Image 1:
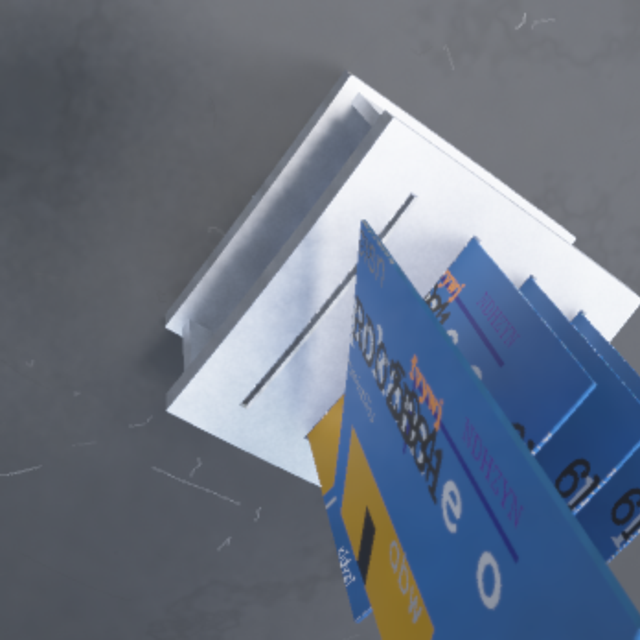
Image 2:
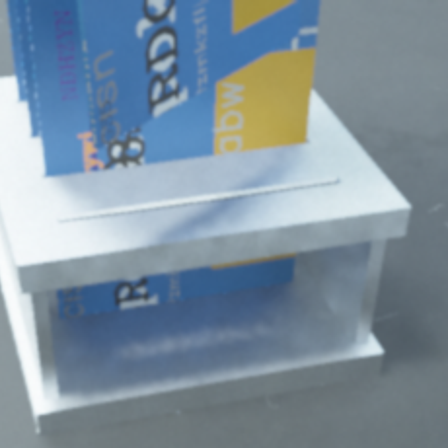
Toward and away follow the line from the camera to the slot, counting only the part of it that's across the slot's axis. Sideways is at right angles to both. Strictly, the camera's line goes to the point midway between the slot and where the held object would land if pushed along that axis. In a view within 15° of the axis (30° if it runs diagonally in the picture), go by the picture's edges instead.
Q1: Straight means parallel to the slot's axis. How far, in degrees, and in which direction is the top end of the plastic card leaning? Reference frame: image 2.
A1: 2° to the left
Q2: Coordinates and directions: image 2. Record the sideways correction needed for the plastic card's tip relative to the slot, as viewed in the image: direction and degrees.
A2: Left, 2°
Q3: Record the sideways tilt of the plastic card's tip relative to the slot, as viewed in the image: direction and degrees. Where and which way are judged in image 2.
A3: Right, 2°
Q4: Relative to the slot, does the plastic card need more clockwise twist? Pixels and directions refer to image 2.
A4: Yes.
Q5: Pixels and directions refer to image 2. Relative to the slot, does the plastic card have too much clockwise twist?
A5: No.
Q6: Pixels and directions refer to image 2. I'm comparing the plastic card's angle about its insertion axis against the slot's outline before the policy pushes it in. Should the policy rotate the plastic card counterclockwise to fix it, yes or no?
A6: No.
